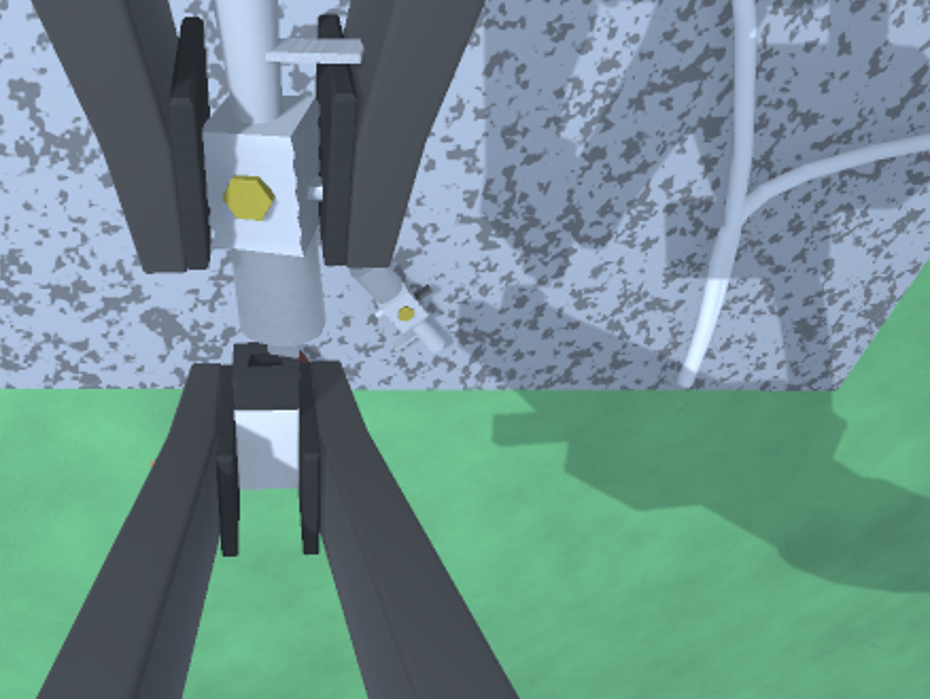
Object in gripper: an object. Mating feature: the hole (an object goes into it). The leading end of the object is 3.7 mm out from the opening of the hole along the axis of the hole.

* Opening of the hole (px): x=265, y=358
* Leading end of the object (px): x=286, y=351
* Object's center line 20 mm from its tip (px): x=271, y=226
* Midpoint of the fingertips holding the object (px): x=265, y=217
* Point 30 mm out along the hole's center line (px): x=260, y=169
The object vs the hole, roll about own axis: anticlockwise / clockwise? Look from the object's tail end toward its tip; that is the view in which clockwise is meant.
Clockwise
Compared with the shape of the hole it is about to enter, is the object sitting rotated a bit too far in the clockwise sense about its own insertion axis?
Yes
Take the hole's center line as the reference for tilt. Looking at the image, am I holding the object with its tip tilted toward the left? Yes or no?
No
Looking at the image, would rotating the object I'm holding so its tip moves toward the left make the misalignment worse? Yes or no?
No
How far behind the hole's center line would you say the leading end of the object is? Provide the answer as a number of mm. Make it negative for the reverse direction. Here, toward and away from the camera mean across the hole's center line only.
-2.5
